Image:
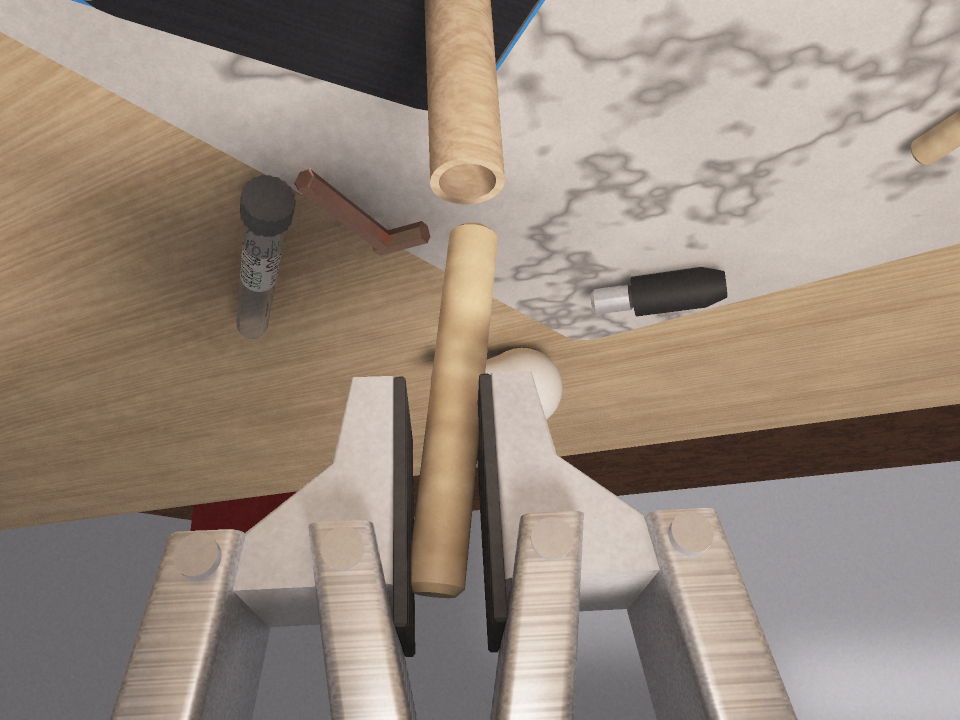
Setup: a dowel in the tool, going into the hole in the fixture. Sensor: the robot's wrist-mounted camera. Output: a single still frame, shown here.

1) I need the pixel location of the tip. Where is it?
[474, 232]

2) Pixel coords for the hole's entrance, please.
[467, 182]

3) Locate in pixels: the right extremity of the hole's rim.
[496, 180]

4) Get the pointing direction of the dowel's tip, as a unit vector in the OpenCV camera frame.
[0.09, -0.91, 0.40]

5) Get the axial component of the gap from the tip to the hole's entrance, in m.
0.010 m

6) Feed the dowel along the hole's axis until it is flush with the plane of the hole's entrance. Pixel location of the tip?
[471, 178]

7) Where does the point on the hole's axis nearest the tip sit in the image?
[470, 235]

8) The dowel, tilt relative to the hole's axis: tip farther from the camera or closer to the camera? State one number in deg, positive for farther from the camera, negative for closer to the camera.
-1

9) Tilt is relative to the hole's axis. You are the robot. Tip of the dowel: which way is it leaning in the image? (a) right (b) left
a

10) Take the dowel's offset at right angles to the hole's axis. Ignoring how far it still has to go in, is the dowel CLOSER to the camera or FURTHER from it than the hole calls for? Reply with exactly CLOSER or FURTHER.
CLOSER

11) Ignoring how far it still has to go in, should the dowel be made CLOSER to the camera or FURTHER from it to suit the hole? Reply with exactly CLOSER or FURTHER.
FURTHER
